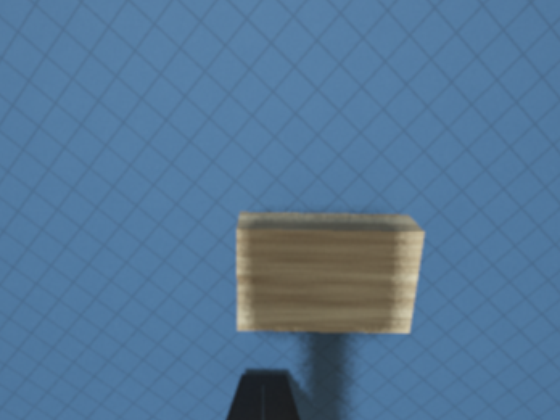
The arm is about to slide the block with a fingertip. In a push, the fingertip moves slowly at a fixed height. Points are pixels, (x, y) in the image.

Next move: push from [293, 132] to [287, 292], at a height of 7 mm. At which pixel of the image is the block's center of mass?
[323, 271]

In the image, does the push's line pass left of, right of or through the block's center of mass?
Left of it

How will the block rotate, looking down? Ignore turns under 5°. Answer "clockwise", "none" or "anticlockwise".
anticlockwise
